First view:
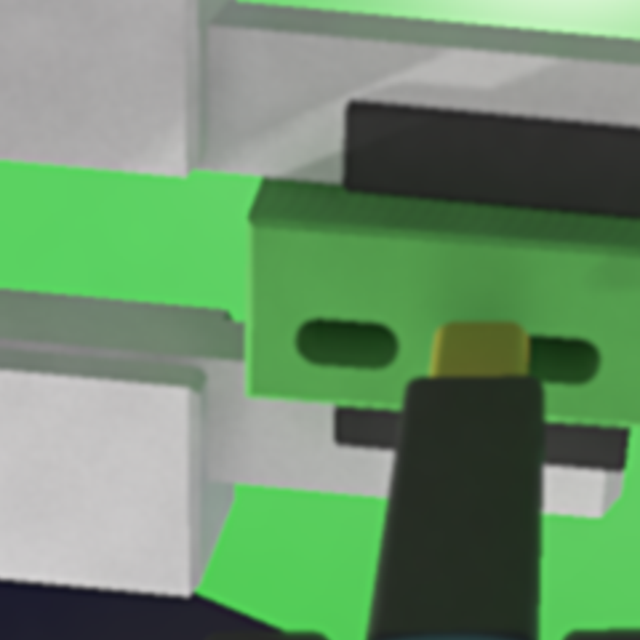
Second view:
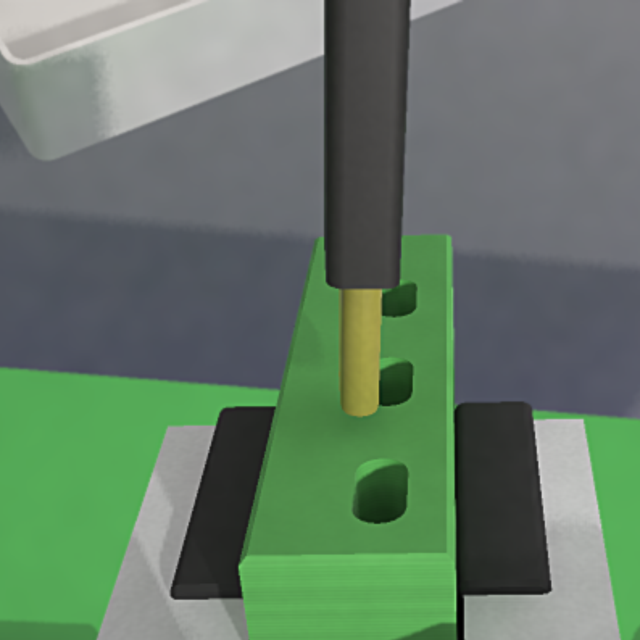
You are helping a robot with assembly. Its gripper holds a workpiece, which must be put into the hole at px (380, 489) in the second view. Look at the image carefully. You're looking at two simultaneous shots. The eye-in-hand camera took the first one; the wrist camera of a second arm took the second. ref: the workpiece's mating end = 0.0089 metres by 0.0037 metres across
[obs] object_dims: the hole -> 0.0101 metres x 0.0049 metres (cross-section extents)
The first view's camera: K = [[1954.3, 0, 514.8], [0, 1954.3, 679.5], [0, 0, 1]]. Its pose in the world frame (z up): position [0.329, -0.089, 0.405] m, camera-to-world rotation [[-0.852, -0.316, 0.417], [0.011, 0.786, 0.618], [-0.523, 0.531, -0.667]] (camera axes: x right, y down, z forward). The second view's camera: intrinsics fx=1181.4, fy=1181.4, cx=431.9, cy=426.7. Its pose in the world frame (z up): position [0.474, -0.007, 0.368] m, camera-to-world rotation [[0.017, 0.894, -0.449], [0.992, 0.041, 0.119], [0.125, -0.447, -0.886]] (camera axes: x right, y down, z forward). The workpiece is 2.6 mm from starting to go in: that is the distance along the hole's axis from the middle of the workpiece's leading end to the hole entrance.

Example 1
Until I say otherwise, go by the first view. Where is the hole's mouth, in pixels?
[347, 344]
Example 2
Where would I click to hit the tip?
[481, 338]
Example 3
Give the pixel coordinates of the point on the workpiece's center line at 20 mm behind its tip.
[472, 438]
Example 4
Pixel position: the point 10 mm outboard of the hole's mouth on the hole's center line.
[338, 384]
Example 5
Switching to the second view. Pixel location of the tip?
[358, 393]
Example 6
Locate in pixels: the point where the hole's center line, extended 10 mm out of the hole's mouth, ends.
[374, 394]
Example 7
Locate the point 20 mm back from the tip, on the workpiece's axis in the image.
[361, 202]
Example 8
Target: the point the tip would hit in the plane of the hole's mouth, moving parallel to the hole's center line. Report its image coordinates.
[359, 415]
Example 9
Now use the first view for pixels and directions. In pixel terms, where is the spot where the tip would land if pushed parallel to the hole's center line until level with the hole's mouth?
[482, 328]
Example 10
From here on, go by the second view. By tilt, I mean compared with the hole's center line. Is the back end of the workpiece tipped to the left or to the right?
right
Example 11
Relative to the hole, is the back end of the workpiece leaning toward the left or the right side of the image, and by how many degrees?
Toward the right side, 4 degrees
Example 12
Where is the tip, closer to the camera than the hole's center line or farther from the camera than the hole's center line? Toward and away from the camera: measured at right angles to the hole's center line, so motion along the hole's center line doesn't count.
farther
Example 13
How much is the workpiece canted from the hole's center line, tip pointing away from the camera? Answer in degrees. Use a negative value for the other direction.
1
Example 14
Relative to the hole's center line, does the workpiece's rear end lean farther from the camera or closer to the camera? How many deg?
1° closer
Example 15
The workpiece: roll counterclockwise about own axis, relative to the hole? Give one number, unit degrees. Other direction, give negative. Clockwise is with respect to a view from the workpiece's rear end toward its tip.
6
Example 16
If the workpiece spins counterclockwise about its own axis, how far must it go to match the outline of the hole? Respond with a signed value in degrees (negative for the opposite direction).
-6
